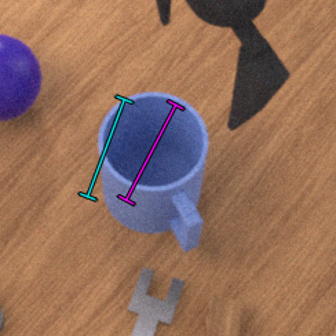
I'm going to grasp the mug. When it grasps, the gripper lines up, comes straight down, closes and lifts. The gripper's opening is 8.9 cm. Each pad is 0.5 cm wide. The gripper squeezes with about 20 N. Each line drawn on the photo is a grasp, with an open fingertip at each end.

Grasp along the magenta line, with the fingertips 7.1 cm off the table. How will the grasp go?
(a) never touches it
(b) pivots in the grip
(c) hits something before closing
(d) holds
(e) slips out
d
